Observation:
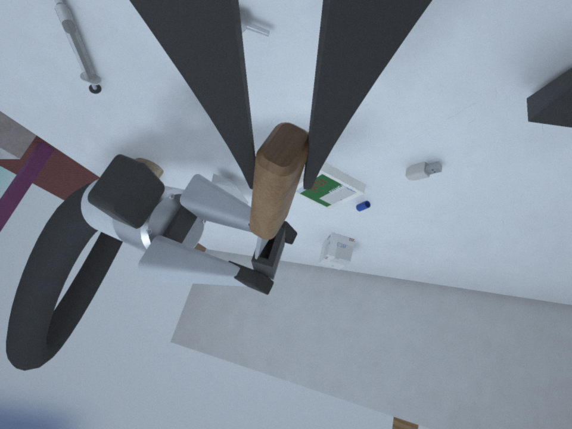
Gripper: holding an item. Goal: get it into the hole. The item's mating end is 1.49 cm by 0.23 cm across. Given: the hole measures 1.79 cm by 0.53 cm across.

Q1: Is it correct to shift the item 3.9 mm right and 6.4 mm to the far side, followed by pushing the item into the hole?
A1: Not yet. Tilt the item's back end 6.9 deg left, pivoting on its leading end. Roll it 11.8 deg counterclockwise, as seen from its back end. Then make that move, and push it straight in.
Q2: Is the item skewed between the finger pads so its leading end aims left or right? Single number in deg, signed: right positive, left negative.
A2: -7.0
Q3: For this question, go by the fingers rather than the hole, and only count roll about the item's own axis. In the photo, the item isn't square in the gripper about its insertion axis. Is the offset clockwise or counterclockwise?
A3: Clockwise
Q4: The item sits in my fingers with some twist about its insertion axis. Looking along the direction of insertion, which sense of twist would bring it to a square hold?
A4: Counterclockwise
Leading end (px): (262, 248)
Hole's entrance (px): (268, 244)
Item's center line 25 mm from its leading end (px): (266, 232)
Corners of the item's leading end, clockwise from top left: (268, 237), (269, 238), (256, 259), (254, 258)
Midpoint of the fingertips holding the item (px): (280, 185)
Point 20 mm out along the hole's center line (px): (267, 232)
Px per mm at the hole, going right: 1.6
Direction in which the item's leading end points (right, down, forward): [-0.14, 0.42, 0.90]
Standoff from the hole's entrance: 12.4 mm
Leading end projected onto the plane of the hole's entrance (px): (263, 254)
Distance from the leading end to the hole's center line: 7.5 mm
